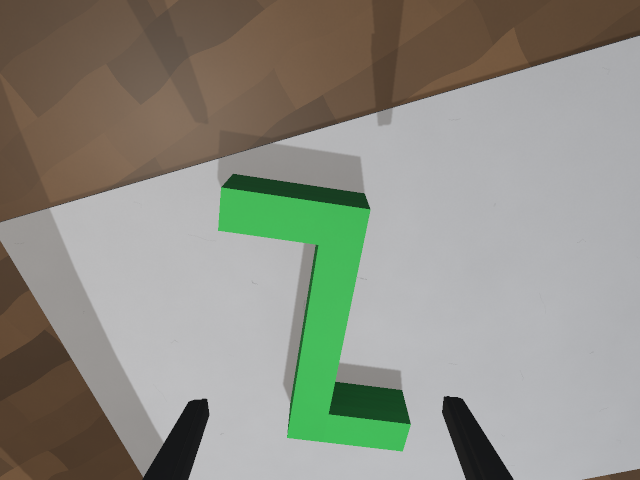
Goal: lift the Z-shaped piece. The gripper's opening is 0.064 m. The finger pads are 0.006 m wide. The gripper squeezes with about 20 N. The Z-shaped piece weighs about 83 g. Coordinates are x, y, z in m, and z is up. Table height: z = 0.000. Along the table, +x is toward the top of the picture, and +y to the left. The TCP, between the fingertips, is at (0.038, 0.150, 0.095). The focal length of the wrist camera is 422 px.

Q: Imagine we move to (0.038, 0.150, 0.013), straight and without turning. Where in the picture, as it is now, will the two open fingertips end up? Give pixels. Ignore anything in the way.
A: (253, 274) and (394, 272)

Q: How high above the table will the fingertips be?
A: 0.013 m

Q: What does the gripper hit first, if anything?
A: Nothing

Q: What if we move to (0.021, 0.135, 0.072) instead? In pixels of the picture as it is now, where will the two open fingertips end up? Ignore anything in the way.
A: (276, 398) and (465, 396)

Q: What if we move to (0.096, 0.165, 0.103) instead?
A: (99, 216) and (409, 212)
